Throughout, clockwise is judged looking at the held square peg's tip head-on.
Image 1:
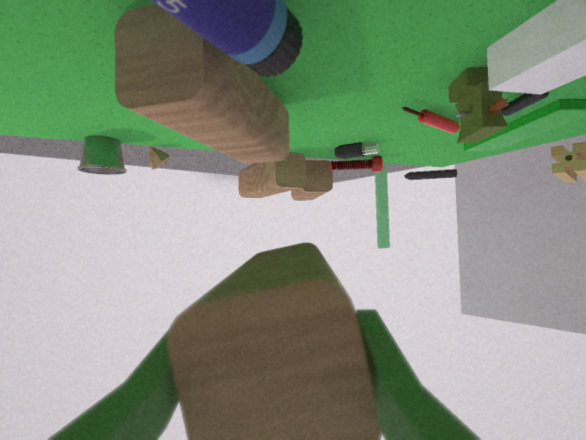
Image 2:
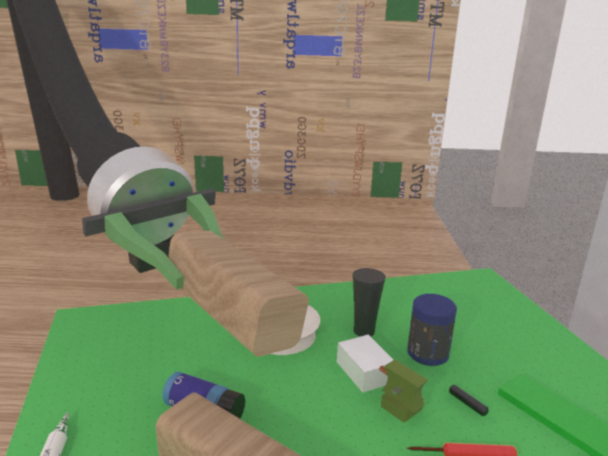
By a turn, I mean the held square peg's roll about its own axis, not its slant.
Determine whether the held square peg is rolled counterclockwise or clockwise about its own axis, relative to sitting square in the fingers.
clockwise
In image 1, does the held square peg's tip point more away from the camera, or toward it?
away
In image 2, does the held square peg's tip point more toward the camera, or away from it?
toward
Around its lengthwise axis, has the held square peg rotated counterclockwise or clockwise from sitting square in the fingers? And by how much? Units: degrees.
12° clockwise
